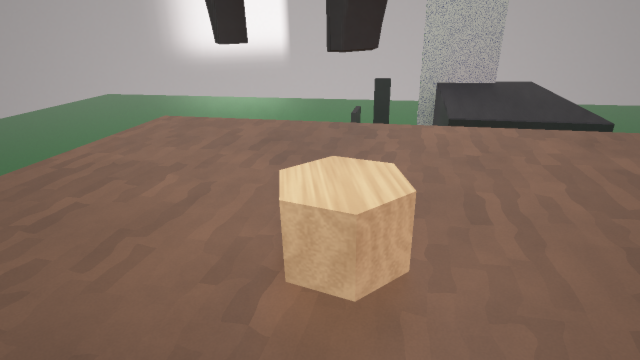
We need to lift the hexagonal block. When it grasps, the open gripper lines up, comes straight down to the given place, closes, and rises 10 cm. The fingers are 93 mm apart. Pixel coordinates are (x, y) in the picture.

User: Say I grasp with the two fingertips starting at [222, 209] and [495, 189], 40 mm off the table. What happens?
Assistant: The fingers miss it, and close on air.
